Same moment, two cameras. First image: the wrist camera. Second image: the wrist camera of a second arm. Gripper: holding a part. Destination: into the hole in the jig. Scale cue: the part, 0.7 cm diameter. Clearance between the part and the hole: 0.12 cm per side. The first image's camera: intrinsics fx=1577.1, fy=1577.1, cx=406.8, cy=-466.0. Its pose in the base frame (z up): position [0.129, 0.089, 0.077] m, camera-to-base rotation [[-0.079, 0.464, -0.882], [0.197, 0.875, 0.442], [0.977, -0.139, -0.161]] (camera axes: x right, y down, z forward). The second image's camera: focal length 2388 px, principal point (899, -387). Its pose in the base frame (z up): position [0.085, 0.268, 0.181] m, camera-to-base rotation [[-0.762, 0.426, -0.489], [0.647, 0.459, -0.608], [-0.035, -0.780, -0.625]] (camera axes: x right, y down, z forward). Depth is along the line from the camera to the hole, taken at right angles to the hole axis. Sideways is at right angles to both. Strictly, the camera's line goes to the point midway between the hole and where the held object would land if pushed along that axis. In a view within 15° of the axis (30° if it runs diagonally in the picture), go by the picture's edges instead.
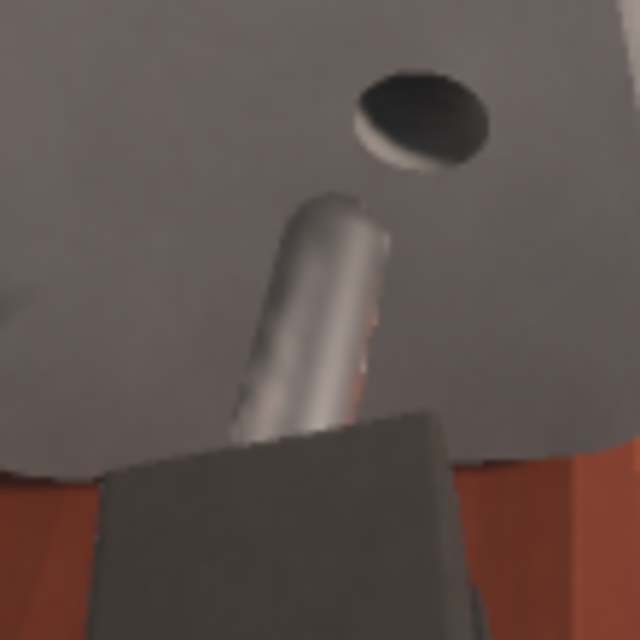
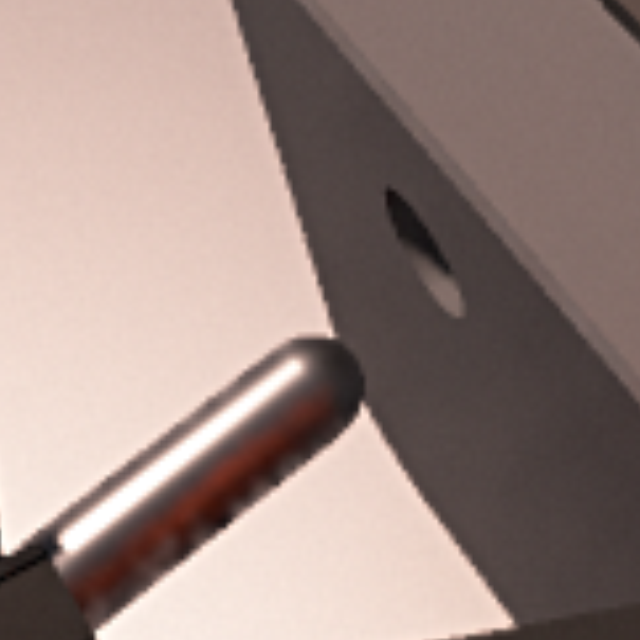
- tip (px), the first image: (343, 205)
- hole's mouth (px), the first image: (421, 122)
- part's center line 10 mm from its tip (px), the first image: (311, 347)
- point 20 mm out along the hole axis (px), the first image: (396, 390)
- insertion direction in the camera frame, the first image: [0.08, -0.45, 0.89]
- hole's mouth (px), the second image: (423, 253)
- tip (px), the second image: (353, 356)
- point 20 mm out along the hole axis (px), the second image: (136, 434)
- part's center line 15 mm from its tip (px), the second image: (150, 515)
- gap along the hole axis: 6.3 mm
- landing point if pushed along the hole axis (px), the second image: (437, 301)
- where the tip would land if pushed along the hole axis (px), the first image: (354, 130)
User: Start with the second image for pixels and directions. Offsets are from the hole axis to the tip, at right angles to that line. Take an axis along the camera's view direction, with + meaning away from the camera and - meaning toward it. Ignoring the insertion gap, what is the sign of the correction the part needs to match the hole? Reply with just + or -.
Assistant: -
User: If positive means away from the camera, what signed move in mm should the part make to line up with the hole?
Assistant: -3.8 mm
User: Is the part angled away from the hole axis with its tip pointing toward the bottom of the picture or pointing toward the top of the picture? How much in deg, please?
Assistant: 6° up
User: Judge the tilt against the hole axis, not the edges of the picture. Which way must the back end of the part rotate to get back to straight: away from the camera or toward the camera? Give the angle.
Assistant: Toward the camera, 2°
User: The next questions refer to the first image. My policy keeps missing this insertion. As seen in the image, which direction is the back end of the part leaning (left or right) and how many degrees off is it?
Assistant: Left, 4 degrees
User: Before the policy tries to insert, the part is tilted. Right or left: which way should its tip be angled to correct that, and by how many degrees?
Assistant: Left, 4 degrees
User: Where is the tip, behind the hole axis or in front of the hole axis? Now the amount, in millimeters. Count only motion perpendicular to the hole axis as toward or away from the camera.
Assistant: 1.7 mm behind
